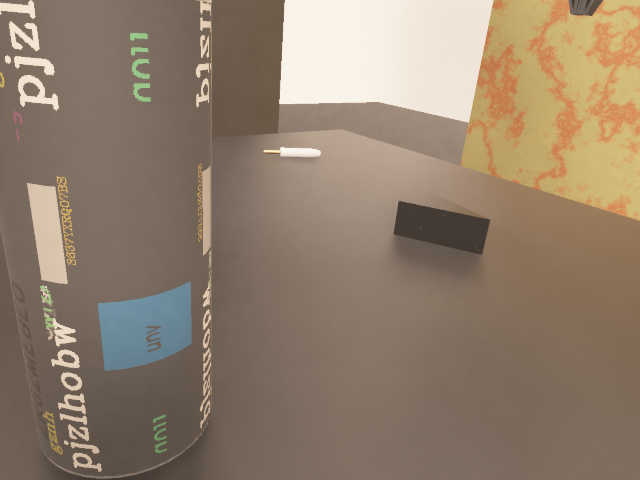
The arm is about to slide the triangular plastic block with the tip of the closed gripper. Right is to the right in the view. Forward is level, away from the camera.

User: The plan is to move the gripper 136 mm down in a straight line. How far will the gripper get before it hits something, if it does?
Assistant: All the way
